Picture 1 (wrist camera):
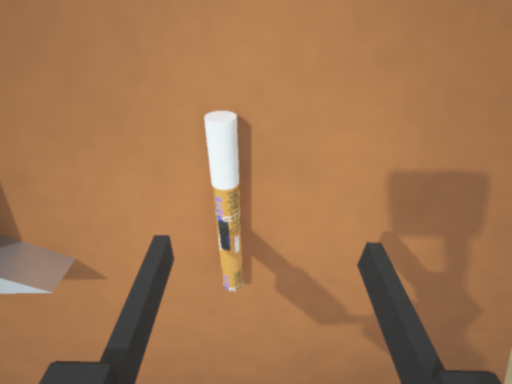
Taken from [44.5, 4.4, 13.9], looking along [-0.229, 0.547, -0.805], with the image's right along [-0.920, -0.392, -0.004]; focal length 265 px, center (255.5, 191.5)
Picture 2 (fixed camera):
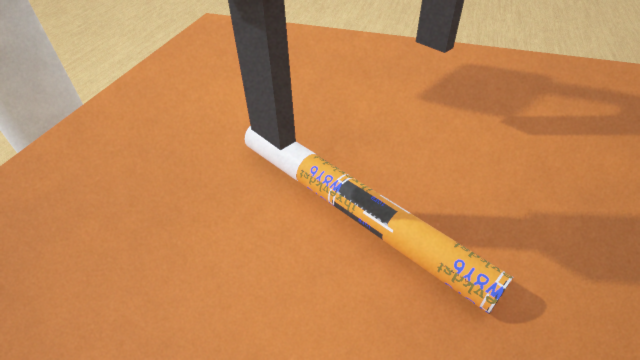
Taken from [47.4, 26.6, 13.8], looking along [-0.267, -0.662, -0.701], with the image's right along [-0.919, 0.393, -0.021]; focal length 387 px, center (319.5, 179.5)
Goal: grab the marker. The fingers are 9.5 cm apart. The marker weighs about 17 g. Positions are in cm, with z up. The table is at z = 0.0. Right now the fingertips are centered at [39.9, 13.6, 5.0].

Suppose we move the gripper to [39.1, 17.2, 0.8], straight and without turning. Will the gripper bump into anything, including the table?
No.

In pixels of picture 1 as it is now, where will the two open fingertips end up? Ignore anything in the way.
[187, 237] and [321, 241]

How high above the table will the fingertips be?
0.8 cm

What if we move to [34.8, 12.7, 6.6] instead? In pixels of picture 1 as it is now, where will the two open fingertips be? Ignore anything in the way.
[274, 290] and [471, 296]

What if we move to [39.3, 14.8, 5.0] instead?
[179, 264] and [358, 270]

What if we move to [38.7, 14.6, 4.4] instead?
[194, 257] and [366, 262]
